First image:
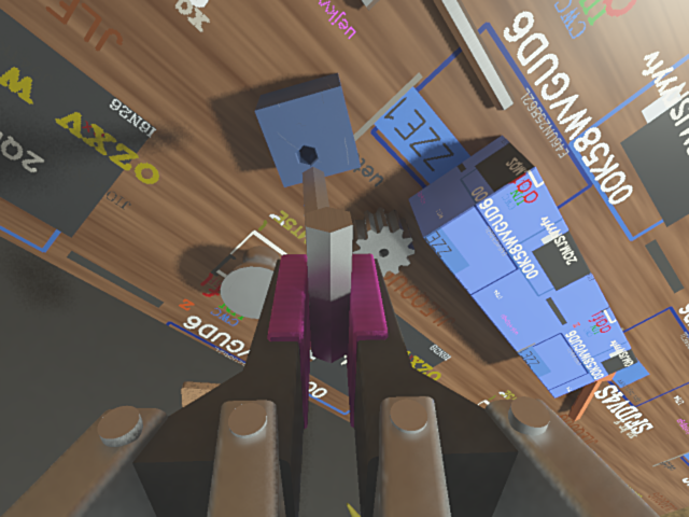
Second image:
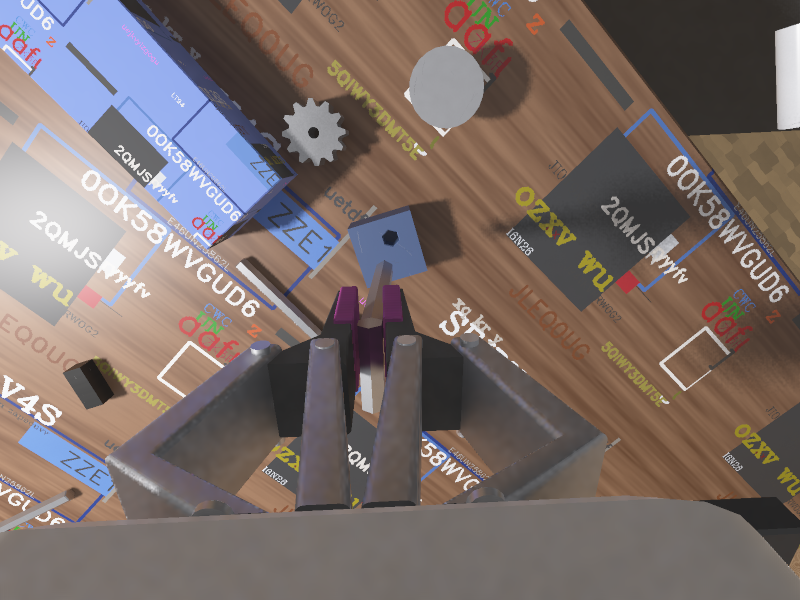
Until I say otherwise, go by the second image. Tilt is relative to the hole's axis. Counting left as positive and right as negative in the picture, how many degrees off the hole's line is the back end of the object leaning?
3°
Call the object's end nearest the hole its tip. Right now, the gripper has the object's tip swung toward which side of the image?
Right
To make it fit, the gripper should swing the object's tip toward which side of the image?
Left
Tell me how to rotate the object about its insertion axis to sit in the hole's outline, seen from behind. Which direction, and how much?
Counterclockwise, 15 degrees
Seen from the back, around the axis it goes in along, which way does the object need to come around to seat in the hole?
Counterclockwise
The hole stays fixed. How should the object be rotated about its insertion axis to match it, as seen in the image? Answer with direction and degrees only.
counterclockwise 15 degrees
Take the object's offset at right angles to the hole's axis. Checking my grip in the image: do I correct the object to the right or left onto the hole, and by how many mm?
Right, 2.8 mm
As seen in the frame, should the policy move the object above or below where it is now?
Above
